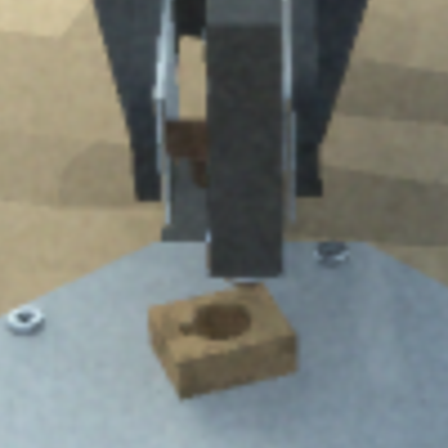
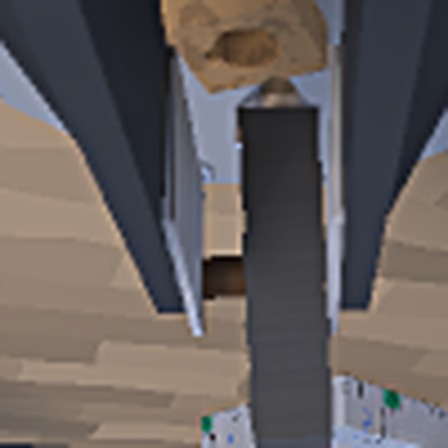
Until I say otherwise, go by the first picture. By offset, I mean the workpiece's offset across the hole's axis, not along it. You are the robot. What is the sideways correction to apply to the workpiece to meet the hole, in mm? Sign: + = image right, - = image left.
-5 mm
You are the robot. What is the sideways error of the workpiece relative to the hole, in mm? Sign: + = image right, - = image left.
+5 mm
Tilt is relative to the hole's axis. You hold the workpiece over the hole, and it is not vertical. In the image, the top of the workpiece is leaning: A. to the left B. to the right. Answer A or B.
B
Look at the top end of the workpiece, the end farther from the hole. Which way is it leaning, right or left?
Right
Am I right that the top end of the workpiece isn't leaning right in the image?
No
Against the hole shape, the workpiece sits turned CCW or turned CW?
CW
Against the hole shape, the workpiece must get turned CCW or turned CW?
CCW
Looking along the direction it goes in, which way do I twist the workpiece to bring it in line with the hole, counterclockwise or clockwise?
Twist it 19° counterclockwise.
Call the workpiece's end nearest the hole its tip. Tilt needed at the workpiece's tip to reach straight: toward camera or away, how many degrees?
Toward, 7°
